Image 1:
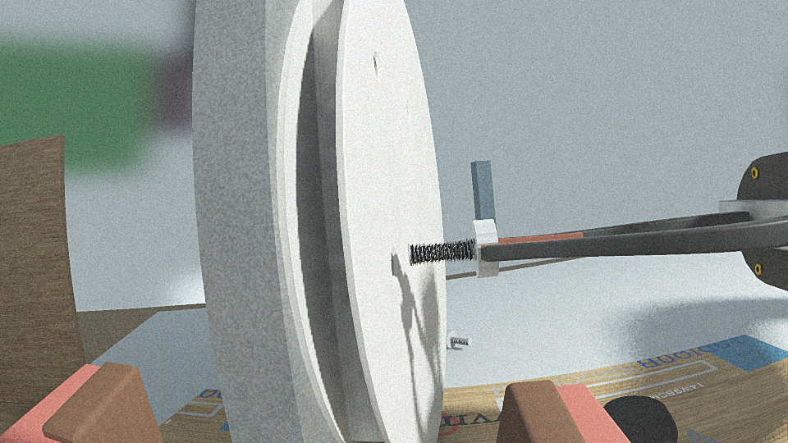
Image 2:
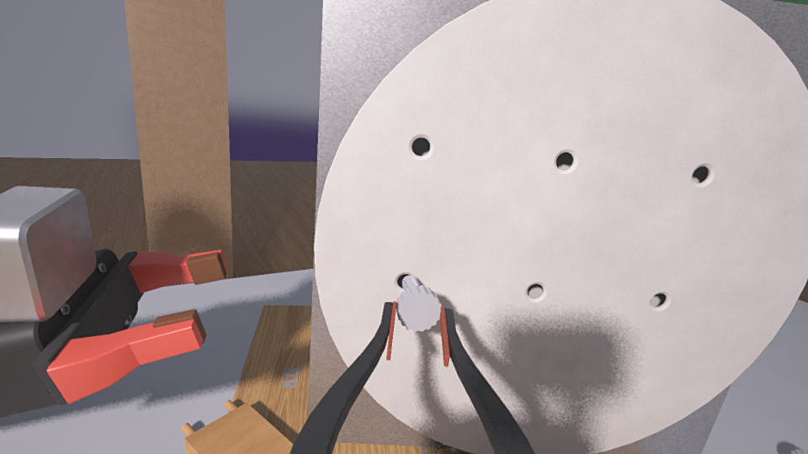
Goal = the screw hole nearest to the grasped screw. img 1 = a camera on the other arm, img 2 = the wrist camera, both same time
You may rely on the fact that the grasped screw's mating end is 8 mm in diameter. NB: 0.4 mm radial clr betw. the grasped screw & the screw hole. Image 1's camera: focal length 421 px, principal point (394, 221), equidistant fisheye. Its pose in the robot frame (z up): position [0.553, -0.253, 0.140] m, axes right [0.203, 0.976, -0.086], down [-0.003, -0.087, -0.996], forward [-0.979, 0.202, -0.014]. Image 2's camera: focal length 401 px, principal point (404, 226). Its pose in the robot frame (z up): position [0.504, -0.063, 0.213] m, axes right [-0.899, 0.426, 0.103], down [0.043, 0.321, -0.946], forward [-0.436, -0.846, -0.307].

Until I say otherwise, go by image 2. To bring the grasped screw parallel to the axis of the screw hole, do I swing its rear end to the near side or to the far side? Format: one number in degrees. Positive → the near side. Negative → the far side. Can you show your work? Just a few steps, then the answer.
If it were straight, the grasped screw would be seen about 26° from end-on
It's seen about 28° from end-on
Its rear end leans 28 - 26 = 2° to the far side, so its leading end points to the near side
=> 2
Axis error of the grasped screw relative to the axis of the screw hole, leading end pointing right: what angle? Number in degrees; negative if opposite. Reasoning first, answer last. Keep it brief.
Leading end at (409, 282)
20 mm back along its center line: (416, 302)
If it were straight, that would be at (412, 302)
The difference has a component of 3.9 px right
At about 2.25 px/mm, that's 3.9 / 2.25 = 1.7 mm
Its rear end leans asin(1.7 / 20) = 5° that way, so its leading end points left
=> -5
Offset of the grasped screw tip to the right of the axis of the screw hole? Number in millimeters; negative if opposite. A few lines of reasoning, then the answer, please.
Leading end at (409, 282), screw hole at (405, 282)
Gap along the axis ≈ 4.9 mm
Pushed straight in, it lands at (409, 277)
Its miss has a component of 4.3 px right
Scale that way ≈ 1.98 px/mm
Offset = 4.3 / 1.98 = 2.2 mm
=> 2.2
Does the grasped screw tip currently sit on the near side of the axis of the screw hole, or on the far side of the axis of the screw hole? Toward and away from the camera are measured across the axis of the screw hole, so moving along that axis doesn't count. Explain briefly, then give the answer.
Image 2: leading end at (409, 282), screw hole at (405, 282)
Image 1: leading end at (409, 254), screw hole at (394, 264)
Let g be the gap along the axis, d the offset away from image 2's camera, and s the offset to the right in image 2
s ≈ 2.2 mm
In image 2 it looks 0.0 mm out along the axis: 0.44 g + 0.9 d - 0.01 s = 0.0
In image 1 it looks 5.1 mm out along the axis: 0.98 g + 0.07 d + 0.19 s = 5.1
Solving: g = 4.9 mm, d = -2.4 mm
=> near side
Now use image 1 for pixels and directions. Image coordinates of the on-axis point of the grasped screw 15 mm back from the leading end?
(454, 251)
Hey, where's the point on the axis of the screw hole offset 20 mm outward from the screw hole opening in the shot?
(454, 260)
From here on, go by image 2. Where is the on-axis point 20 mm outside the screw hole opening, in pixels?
(407, 301)
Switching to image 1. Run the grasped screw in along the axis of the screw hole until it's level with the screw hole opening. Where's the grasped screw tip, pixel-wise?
(394, 255)
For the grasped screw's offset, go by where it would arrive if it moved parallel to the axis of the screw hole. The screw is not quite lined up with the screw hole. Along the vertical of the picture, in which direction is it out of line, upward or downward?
Upward
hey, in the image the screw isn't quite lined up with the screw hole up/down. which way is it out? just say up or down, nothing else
up
